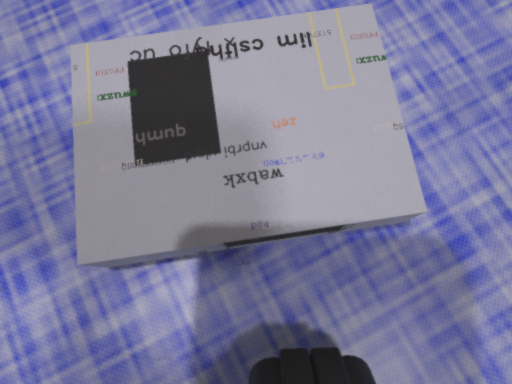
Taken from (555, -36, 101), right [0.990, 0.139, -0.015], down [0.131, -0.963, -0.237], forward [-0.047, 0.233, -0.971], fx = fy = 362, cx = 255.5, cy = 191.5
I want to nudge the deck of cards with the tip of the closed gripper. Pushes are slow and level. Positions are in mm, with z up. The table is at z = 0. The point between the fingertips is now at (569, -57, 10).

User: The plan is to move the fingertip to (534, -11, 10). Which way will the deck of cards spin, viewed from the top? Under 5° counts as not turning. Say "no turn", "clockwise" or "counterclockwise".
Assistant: clockwise
